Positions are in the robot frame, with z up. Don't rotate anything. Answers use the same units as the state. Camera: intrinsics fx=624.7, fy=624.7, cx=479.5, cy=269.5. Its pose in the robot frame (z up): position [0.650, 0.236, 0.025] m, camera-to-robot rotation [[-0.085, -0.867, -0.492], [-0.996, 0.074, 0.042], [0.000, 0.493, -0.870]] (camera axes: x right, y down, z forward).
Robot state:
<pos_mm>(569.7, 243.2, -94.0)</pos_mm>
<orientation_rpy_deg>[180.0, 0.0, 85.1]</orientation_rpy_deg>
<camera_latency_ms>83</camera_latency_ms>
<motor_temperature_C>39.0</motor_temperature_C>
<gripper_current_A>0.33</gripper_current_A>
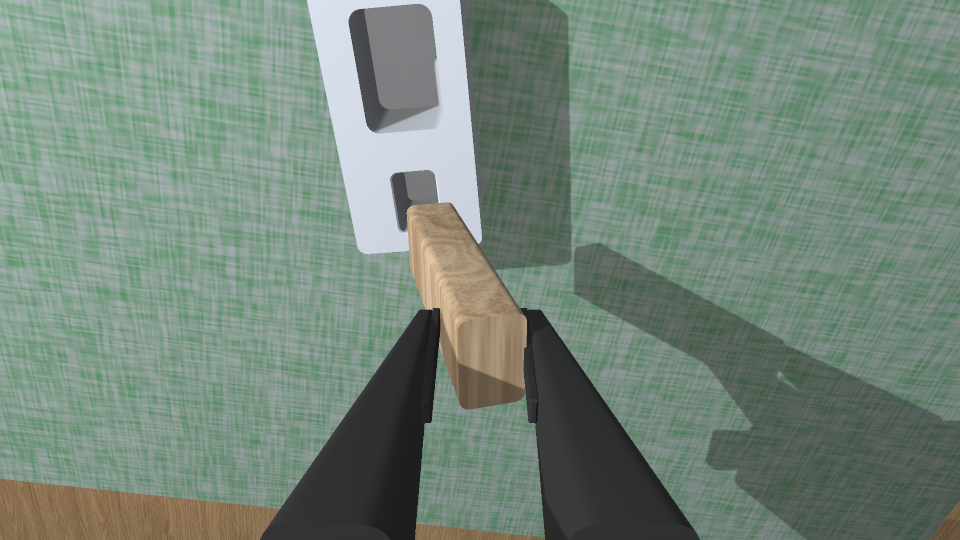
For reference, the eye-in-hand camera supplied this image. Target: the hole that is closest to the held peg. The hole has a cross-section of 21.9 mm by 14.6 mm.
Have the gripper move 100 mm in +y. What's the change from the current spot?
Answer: (0.0, 100.0, 0.0)
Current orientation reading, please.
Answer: [180.0, 0.0, 85.1]
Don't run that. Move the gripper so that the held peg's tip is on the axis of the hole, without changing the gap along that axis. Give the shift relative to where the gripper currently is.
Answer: (0.6, 6.8, 0.0)
